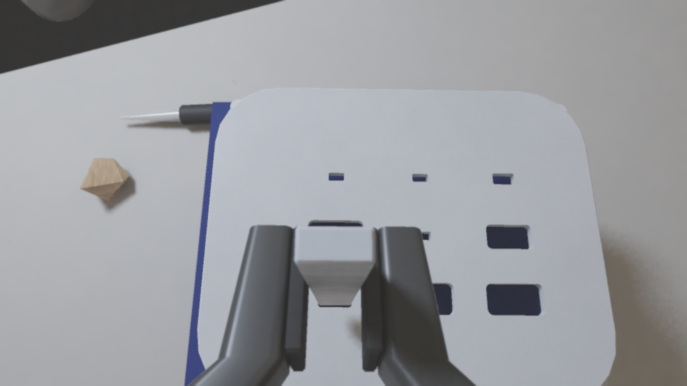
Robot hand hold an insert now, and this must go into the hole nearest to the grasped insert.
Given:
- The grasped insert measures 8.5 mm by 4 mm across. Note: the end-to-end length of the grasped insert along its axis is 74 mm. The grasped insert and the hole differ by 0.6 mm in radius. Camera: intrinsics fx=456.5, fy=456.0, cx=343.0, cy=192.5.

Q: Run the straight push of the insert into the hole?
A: Yes. It's lined up and straight, so slide it straight in.
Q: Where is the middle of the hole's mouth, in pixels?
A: [334, 297]
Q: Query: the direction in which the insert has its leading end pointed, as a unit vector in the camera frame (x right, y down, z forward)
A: [-0.02, 0.29, 0.96]
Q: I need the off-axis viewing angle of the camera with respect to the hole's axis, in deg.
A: 4°
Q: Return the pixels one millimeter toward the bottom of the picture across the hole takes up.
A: 3.6
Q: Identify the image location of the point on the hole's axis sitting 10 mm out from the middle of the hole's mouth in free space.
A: [334, 295]
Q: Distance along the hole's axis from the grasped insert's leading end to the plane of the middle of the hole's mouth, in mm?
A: Unclear when looking along the axis: about 1 to 15 mm. A look from the side would help.
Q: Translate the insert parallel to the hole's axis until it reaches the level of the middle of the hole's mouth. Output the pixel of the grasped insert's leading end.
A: [334, 299]
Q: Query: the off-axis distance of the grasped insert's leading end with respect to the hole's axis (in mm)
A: 0.5 mm
